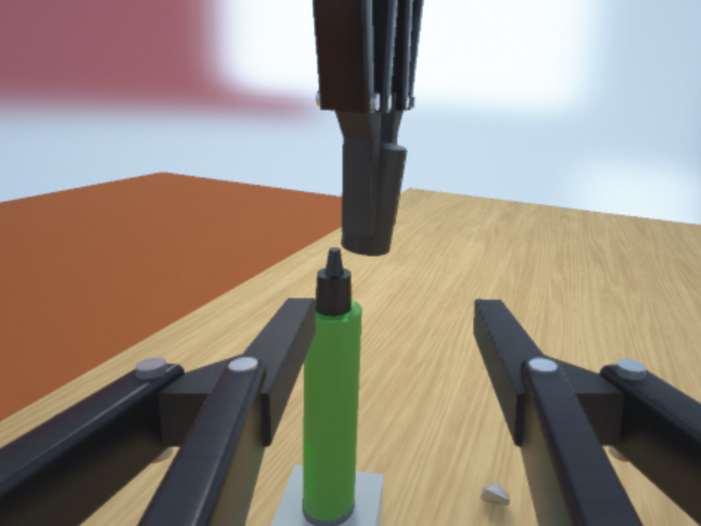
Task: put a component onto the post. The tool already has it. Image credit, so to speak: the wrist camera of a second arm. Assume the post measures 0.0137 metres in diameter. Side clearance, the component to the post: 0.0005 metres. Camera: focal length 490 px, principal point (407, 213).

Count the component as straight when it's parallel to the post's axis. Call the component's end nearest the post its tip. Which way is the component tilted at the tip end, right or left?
Left
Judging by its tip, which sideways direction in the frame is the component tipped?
Left
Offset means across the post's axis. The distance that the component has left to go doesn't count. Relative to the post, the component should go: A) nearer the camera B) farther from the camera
B
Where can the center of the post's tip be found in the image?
(334, 249)
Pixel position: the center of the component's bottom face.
(365, 247)
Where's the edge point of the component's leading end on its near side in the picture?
(365, 256)
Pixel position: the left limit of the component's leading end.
(340, 244)
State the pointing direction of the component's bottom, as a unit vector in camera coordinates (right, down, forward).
[-0.16, 0.95, 0.25]
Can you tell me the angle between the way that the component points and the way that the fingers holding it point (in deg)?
5.9
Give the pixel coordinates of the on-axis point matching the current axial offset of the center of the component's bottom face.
(334, 243)
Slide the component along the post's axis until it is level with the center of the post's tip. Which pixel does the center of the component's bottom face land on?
(365, 253)
